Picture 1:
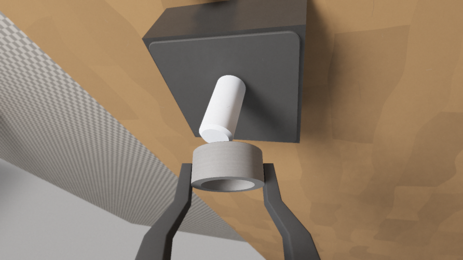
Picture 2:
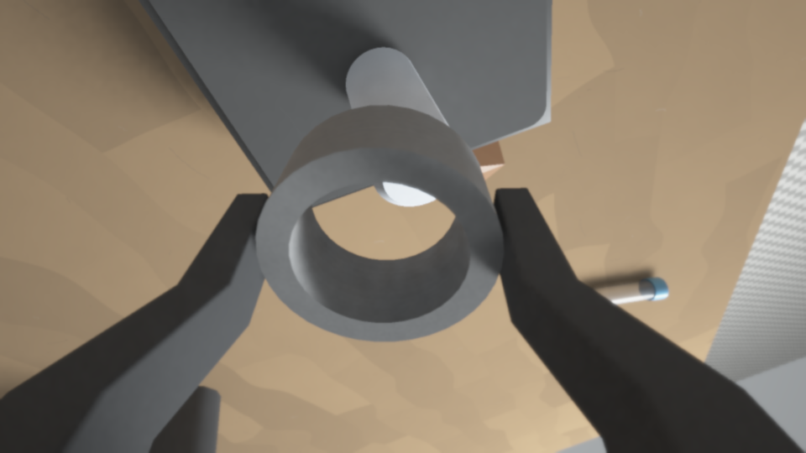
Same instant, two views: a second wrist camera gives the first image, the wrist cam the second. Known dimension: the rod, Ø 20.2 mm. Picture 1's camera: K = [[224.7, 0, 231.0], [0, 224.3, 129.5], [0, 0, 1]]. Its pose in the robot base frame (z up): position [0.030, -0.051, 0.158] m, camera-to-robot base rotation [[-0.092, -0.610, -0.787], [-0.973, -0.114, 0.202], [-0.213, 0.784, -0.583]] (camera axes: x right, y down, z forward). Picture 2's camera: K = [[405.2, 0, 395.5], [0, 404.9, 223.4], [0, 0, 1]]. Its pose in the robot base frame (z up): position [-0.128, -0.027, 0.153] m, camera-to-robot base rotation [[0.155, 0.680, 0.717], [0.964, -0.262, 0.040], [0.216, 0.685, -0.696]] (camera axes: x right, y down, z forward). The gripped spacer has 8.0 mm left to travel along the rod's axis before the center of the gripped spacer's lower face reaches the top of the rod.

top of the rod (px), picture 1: [215, 137]
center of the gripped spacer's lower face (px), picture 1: [227, 154]
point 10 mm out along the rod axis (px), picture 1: [210, 152]
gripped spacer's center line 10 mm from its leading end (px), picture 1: [227, 171]
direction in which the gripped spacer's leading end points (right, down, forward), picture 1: [-0.01, -0.90, 0.43]
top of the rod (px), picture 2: [420, 175]
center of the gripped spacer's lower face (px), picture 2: [384, 203]
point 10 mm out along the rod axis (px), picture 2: [434, 207]
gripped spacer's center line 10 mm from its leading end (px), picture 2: [381, 234]
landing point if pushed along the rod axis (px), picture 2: [376, 177]
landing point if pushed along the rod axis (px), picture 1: [230, 142]
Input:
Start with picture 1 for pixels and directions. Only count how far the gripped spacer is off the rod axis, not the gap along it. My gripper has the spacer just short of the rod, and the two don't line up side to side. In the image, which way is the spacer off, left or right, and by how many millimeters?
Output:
Right, 9.4 mm
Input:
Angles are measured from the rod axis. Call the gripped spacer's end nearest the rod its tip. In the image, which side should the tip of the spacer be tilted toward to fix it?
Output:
Right
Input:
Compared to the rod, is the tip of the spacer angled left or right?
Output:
Left.
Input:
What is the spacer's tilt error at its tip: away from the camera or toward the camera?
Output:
The tip is off by 8.6° toward the camera.
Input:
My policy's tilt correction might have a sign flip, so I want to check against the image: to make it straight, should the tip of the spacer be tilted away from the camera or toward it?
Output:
The tip should be tilted away from the camera.
